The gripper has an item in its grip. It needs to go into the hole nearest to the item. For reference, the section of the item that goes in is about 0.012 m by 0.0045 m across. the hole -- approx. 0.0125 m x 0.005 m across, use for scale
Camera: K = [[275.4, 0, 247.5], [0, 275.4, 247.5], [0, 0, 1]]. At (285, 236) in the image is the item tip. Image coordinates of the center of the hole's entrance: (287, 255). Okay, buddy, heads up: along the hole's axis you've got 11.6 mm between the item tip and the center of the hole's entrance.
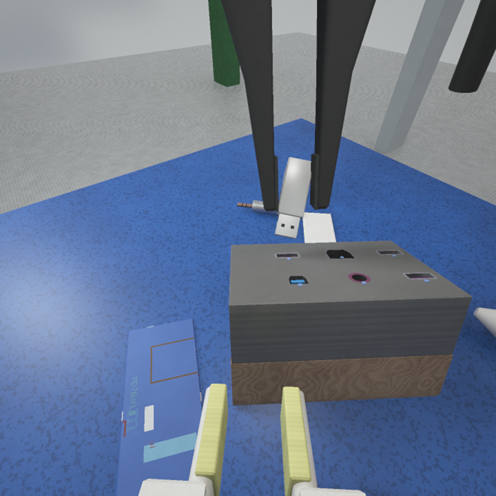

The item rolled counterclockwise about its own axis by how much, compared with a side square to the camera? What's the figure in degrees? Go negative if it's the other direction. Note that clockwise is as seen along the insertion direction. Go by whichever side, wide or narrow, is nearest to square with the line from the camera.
5
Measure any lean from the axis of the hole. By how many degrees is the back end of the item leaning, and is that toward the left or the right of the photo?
9°, toward the right.
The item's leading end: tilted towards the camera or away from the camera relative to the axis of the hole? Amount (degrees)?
Towards, 26 deg
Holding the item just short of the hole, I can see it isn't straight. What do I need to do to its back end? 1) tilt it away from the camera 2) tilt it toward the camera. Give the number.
2
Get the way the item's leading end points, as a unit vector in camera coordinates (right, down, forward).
[-0.20, 0.98, -0.03]
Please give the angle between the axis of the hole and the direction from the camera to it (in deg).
66 deg
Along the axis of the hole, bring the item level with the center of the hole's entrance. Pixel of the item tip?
(284, 255)
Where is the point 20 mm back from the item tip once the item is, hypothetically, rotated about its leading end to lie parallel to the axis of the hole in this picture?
(286, 201)
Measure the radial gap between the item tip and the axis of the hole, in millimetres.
2 mm
